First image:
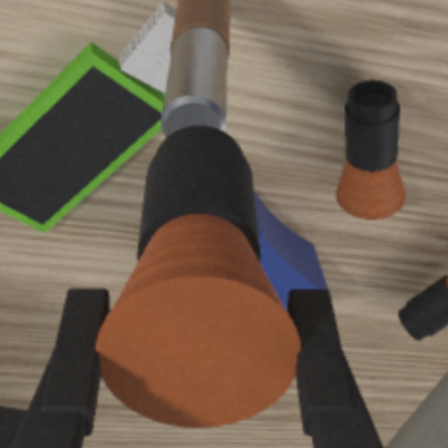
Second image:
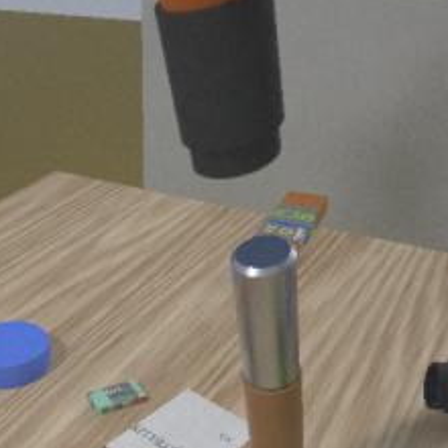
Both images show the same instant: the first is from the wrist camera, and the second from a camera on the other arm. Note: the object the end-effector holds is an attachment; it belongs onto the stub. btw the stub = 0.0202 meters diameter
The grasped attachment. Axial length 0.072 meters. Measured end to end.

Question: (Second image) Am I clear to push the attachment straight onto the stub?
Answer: No. Tilt the attachment's rear end 3° right and 3° to the near side, pivoting on its leading end. Move the attachment 5.3 mm right and 4.1 mm to the near side. Then slide it straight on.
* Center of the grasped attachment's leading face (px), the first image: (199,165)
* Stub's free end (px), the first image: (193,126)
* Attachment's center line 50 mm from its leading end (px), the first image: (198,282)
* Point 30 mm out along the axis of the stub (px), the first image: (188,183)
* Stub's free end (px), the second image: (262,251)
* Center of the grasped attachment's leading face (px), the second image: (236,156)
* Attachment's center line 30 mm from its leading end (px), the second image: (219,41)
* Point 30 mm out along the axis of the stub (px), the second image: (256,160)
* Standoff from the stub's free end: 29.7 mm
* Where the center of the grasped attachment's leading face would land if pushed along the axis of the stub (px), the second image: (244,246)
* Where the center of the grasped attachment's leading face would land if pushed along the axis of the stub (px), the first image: (203,110)
